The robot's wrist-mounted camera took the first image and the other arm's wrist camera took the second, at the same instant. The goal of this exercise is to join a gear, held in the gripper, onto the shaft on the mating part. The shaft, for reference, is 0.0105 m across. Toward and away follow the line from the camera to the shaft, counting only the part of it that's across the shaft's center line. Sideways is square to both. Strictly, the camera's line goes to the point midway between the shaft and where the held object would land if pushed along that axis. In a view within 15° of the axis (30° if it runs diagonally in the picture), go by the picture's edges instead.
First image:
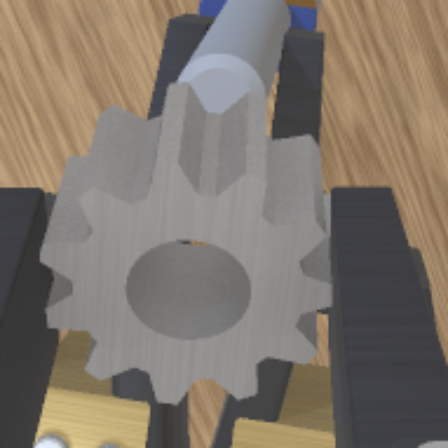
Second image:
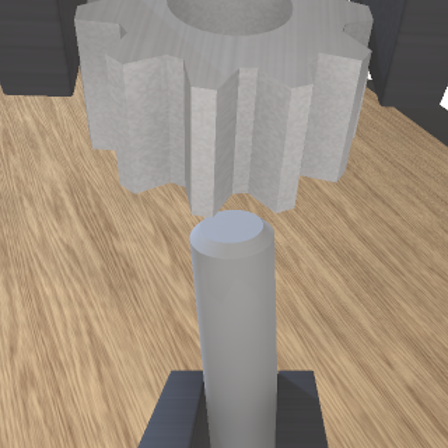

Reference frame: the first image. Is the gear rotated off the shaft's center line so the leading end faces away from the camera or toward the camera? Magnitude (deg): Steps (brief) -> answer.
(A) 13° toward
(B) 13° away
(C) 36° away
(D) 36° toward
If it were straight, the gear would be seen about 23° from end-on
It's seen about 36° from end-on
Its back end leans 36 - 23 = 13° away from the camera, so its leading end points toward the camera
Answer: A
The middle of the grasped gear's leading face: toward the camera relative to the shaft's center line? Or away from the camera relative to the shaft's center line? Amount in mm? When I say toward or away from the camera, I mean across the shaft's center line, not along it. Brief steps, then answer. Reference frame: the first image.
The first image: leading end at [197, 199], shaft at [218, 101]
The second image: leading end at [225, 125], shaft at [231, 225]
Let g be the gap along the axis, d the offset away from the first image's camera, and s the offset to the right in the first image
s ≈ 2.1 mm
In the first image it looks 9.7 mm out along the axis: 0.31 g + 0.95 d - 0.03 s = 9.7
In the second image it looks 10.4 mm out along the axis: 0.85 g - 0.48 d - 0.2 s = 10.4
Solving: g = 15.6 mm, d = 5.2 mm
Answer: Away, 5.2 mm
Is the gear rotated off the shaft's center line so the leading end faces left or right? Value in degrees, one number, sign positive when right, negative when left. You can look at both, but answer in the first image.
-10
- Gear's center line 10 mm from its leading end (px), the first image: [191, 265]
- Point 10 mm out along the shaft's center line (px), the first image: [205, 128]
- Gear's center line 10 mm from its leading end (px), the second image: [229, 37]
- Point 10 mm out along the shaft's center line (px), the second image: [227, 151]
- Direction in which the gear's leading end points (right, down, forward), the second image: [-0.11, 0.68, 0.73]
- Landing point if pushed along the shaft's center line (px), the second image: [232, 250]
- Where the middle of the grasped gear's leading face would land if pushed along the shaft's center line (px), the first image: [218, 149]
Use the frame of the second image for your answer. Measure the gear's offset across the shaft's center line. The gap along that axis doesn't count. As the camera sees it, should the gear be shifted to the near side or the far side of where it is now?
the far side
